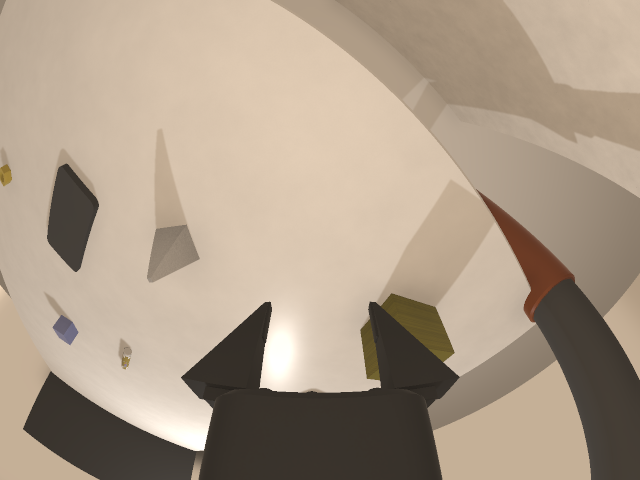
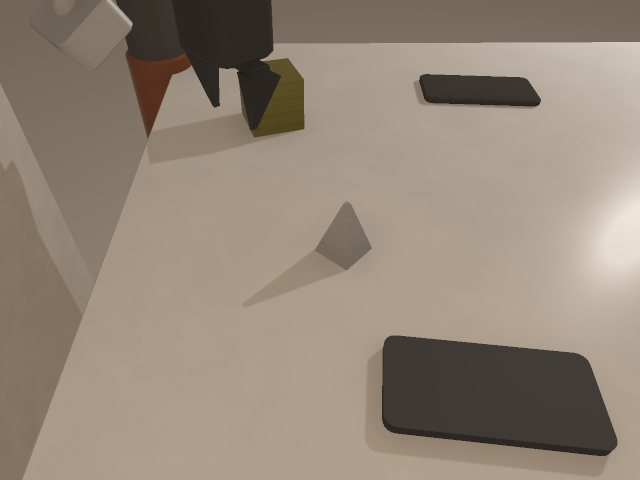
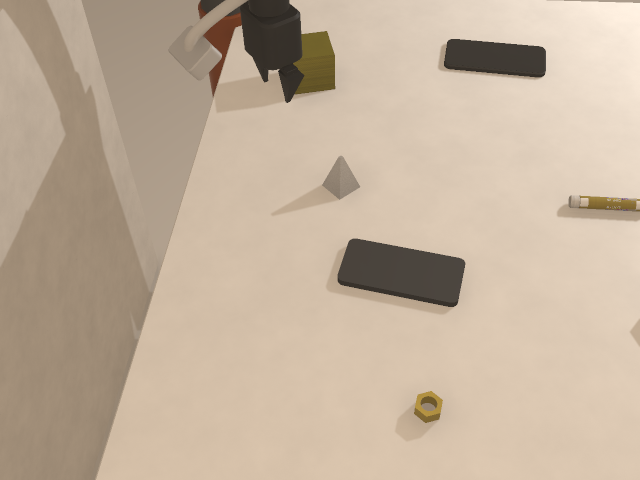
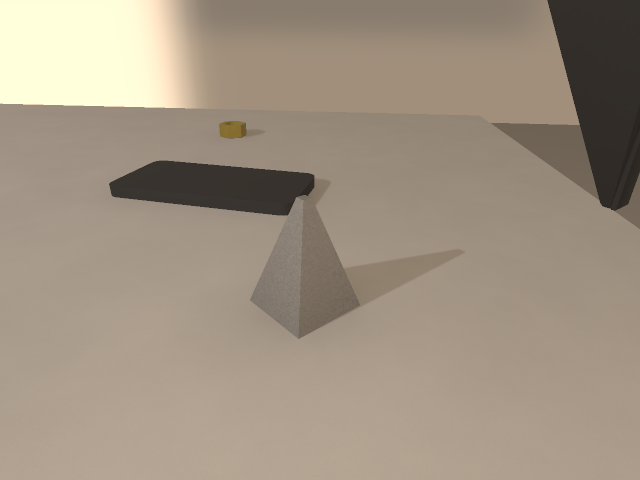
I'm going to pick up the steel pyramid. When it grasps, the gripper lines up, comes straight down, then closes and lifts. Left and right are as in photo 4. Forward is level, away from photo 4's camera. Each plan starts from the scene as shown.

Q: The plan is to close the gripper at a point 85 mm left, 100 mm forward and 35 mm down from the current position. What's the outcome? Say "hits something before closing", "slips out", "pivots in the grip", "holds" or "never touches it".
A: holds

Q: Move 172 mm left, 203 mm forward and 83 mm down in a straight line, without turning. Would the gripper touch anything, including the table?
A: Yes

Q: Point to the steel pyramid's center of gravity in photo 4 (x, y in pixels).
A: (304, 275)

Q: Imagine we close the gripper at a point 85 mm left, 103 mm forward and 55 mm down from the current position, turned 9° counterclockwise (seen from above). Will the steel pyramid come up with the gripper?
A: Yes

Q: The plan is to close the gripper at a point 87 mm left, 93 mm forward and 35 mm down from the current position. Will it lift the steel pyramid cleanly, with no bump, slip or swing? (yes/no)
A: yes

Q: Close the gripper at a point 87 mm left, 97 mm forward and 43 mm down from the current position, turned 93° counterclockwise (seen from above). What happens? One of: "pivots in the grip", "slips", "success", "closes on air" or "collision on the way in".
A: success
